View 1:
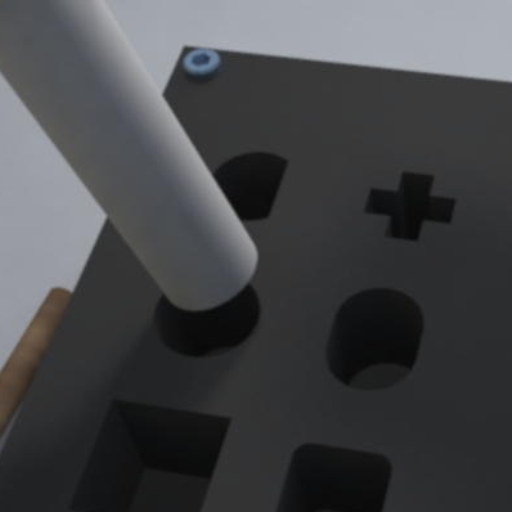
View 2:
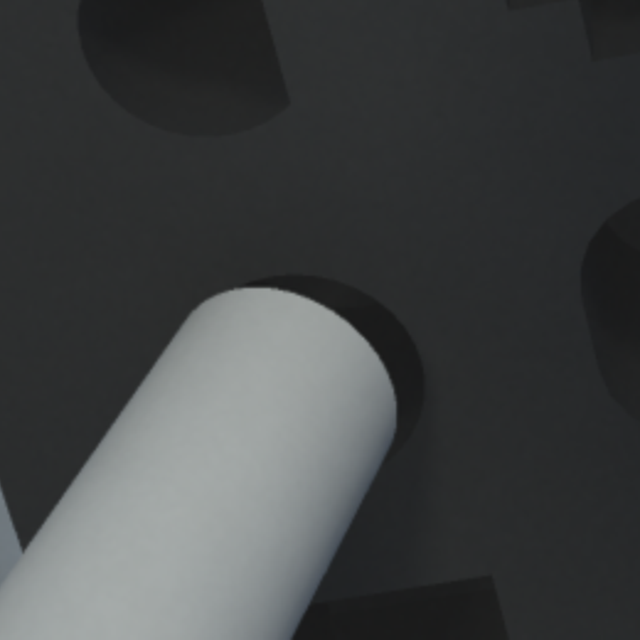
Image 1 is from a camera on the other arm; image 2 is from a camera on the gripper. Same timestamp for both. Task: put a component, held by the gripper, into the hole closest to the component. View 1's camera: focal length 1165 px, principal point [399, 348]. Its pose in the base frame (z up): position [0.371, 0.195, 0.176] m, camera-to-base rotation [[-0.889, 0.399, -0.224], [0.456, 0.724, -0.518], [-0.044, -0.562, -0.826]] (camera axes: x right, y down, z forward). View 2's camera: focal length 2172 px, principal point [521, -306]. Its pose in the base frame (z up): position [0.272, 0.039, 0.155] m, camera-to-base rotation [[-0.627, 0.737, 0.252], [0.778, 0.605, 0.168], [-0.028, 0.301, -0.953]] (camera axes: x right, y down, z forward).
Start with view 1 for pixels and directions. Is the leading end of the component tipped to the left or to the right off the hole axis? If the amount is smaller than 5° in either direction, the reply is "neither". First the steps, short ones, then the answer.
Leading end at [210, 270]
50 mm back along its center line: [39, 18]
If it were straight, that would be at [137, 15]
The difference has a component of 96.0 px to the left
At about 8.27 px/mm, that's 96.0 / 8.27 = 11.6 mm
Its back end leans asin(11.6 / 50) = 13° that way, so its leading end points to the right
So: Right
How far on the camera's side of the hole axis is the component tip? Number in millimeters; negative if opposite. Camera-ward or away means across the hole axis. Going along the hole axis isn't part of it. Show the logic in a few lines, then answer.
View 1: leading end at [210, 270], hole at [206, 313]
View 2: leading end at [283, 389], hole at [300, 383]
Let g be the gap along the axis, d the offset away from view 1's camera, and s the offset to the right in view 1
s ≈ 2.5 mm
In view 1 it looks 6.3 mm out along the axis: 0.61 g + 0.79 d - 0.01 s = 6.3
In view 2 it looks 0.6 mm out along the axis: 0.59 g - 0.48 d - 0.66 s = 0.6
Solving: g = 6.3 mm, d = 3.1 mm
So: -3.1
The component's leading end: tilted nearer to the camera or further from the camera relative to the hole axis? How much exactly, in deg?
7° nearer
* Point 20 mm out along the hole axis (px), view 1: [181, 232]
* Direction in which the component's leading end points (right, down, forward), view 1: [0.30, 0.58, 0.76]
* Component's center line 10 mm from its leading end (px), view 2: [221, 492]
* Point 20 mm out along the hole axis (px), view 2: [259, 583]
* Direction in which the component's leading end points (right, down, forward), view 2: [0.28, -0.35, 0.89]
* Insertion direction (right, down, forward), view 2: [0.03, -0.30, 0.95]
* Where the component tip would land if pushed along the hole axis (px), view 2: [295, 333]
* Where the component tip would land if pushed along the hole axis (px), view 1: [217, 294]
